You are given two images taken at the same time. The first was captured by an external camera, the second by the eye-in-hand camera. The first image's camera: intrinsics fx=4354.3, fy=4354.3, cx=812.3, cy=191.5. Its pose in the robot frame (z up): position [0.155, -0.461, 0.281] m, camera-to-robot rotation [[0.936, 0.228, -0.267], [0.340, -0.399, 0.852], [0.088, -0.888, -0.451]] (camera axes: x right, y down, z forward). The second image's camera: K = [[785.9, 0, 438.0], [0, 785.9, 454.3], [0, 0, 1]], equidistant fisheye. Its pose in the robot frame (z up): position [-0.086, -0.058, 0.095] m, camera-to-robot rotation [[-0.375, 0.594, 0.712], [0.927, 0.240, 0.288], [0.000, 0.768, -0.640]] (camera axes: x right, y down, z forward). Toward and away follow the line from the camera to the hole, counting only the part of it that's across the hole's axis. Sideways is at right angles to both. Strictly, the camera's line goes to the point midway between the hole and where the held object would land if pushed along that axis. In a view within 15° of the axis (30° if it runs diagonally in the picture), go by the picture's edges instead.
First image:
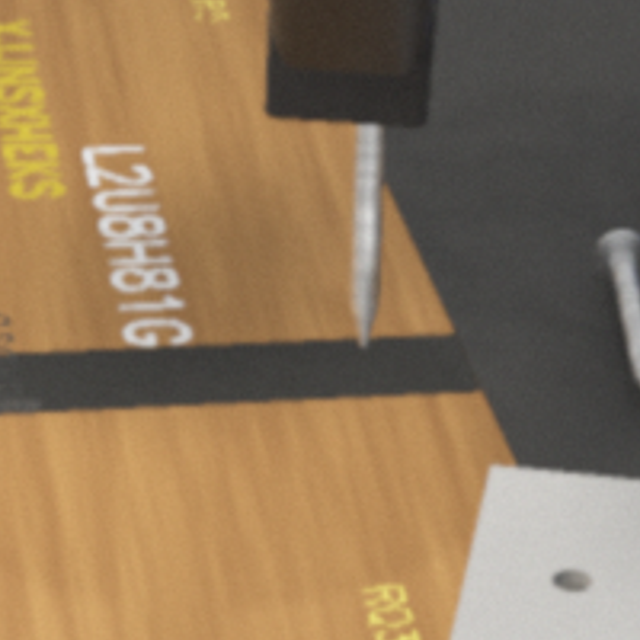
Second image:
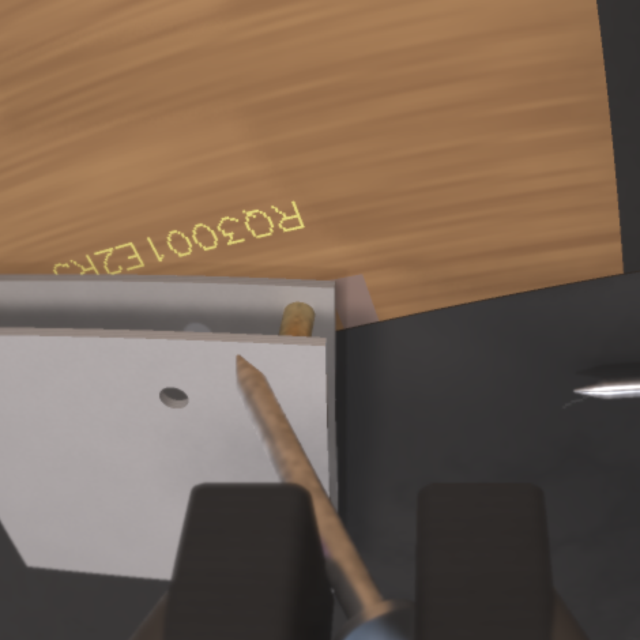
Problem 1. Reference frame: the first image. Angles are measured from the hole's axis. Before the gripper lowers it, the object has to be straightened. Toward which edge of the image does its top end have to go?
Right
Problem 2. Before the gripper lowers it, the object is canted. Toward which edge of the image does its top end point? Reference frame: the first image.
Left
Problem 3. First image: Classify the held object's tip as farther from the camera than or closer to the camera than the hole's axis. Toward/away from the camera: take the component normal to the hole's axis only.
farther
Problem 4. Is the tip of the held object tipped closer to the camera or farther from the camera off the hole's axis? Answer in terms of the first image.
closer
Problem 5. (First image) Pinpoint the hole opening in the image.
[572, 580]
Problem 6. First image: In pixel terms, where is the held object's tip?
[363, 347]
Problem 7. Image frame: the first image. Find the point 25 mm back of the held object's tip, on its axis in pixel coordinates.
[370, 131]
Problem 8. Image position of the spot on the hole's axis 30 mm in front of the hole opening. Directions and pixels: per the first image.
[589, 352]
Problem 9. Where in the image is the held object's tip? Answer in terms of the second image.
[237, 356]
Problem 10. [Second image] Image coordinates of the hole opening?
[173, 398]
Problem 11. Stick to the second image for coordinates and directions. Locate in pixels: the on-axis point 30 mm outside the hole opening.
[127, 565]
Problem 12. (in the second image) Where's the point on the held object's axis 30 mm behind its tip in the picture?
[341, 561]
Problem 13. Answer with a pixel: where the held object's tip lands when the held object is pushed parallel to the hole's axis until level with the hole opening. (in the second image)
[264, 256]
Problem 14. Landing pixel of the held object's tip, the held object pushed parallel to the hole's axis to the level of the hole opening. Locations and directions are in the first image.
[357, 484]
